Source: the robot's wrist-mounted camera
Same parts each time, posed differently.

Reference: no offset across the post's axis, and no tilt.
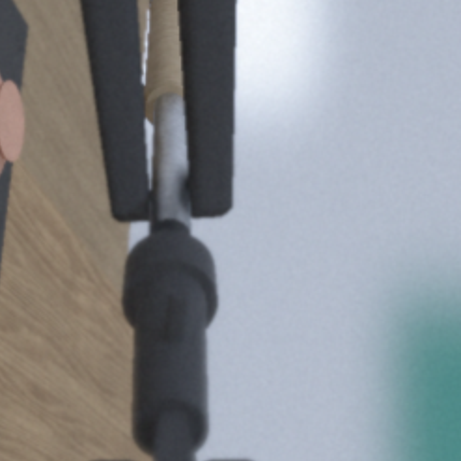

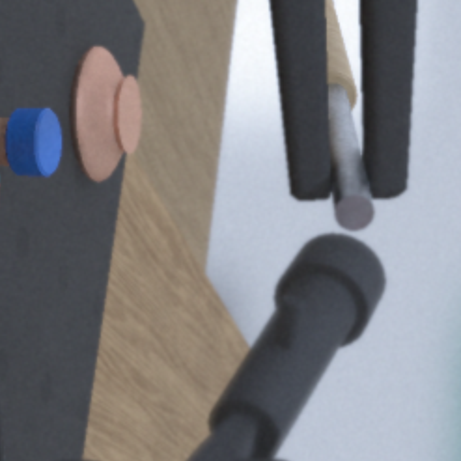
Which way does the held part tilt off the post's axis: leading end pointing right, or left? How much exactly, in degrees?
right, 20°
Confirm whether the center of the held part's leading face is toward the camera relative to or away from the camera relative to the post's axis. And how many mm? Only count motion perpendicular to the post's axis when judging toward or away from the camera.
toward, 4 mm
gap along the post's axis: 24 mm

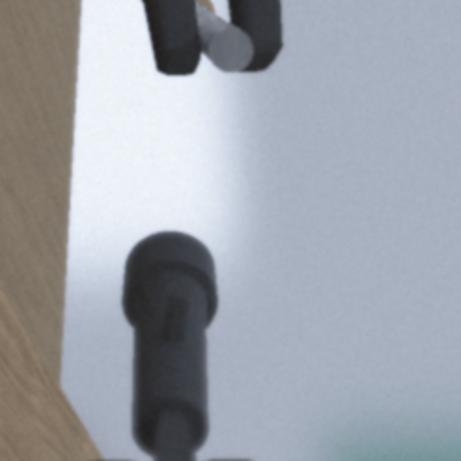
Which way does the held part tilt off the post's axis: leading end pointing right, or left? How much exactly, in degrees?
right, 5°
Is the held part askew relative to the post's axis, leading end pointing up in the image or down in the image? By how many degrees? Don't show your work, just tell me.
up, 9°
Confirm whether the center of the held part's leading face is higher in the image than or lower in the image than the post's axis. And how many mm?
lower, 26 mm
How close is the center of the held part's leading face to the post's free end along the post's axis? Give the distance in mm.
Unclear from nearly end-on: roughly 5 to 20 mm. A side view would settle it.

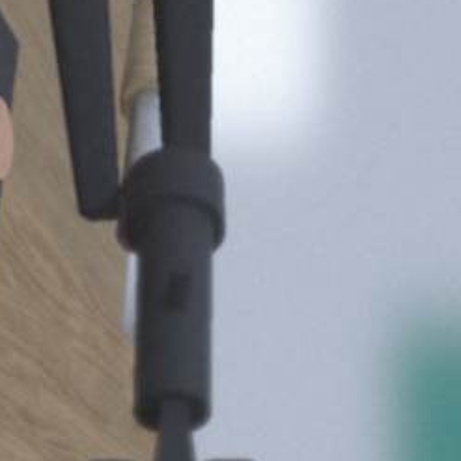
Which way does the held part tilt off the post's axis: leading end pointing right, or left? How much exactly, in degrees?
0°
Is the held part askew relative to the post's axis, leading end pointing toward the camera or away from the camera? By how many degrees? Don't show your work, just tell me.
toward, 21°
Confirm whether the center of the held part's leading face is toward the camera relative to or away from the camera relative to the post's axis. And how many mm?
toward, 8 mm
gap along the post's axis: 2 mm

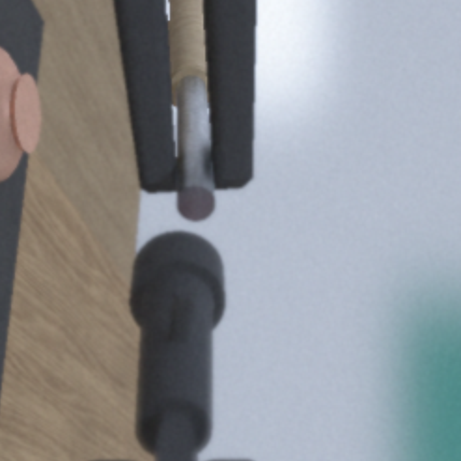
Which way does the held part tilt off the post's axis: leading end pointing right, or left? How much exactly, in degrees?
right, 1°
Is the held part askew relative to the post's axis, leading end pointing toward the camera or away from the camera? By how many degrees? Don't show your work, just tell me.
0°
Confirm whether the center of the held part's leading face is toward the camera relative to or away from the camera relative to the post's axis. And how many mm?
toward, 1 mm
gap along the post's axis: 22 mm

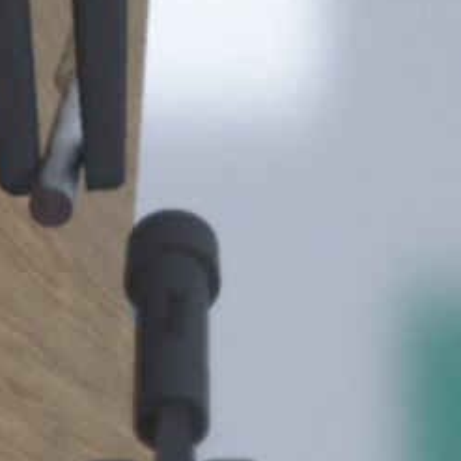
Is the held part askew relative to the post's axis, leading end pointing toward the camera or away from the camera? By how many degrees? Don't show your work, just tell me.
toward, 5°
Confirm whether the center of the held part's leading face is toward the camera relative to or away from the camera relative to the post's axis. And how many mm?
0 mm
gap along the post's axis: 7 mm

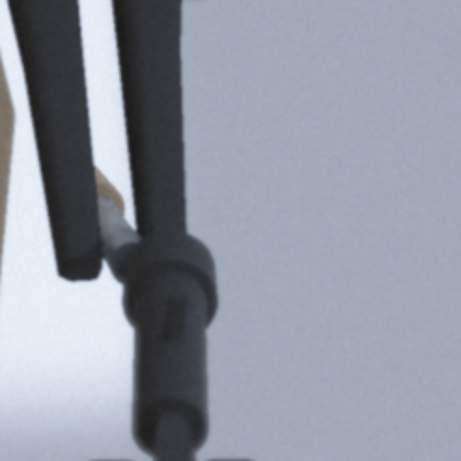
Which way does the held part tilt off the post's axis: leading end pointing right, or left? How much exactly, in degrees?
right, 8°
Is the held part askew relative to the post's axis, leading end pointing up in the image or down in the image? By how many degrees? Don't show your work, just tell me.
up, 17°
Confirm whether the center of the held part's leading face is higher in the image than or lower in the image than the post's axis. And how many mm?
lower, 1 mm
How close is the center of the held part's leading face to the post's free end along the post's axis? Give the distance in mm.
Unclear from nearly end-on: roughly 0 to 9 mm. A side view would settle it.

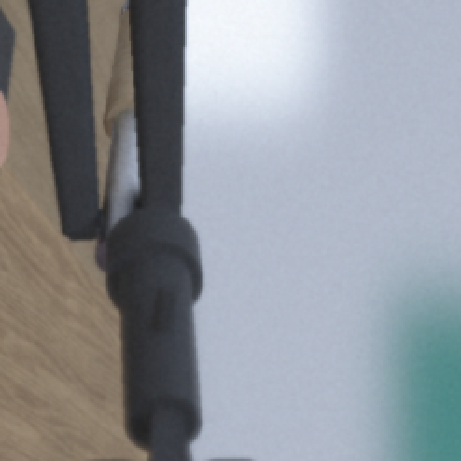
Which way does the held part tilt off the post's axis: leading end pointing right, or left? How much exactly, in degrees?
left, 3°
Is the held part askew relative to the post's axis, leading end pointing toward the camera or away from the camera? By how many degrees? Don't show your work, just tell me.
toward, 5°
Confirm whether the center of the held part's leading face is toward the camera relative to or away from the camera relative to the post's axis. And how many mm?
toward, 8 mm
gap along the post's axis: 11 mm
